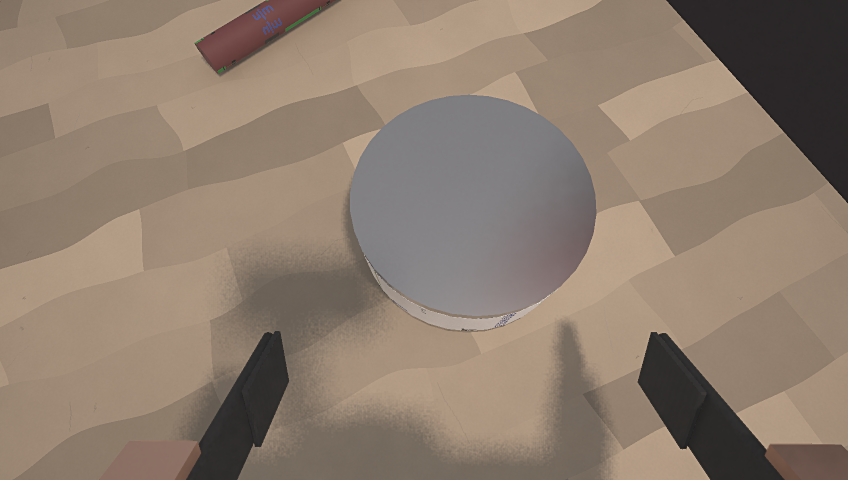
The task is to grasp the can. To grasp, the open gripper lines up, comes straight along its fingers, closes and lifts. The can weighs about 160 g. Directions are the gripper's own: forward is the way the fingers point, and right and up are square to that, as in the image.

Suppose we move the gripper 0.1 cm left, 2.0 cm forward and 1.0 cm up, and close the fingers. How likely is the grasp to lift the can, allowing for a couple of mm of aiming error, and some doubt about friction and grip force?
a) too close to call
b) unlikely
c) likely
b
